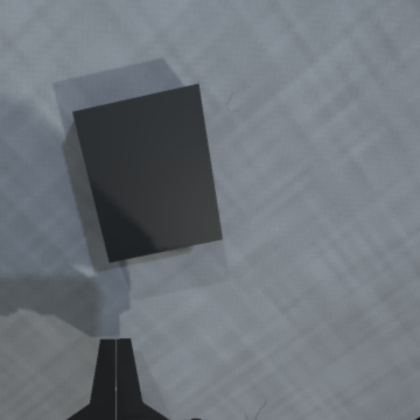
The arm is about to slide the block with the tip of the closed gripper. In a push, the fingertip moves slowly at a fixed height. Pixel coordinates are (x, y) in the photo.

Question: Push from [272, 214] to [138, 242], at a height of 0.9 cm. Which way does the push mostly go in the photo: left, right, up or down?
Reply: left

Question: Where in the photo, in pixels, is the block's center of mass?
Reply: [148, 172]

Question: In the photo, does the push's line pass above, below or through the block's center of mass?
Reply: Below it

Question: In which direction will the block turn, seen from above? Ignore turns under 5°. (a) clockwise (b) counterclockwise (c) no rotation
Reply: a
